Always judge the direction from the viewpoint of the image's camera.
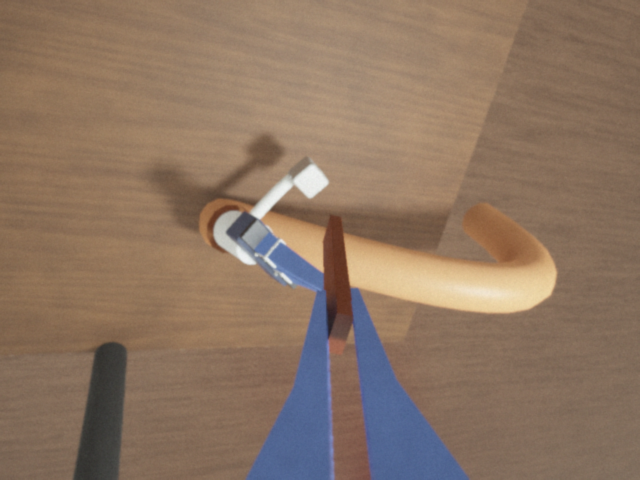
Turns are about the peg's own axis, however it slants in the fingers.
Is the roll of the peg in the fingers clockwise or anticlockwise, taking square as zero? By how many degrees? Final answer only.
Clockwise, 19 degrees
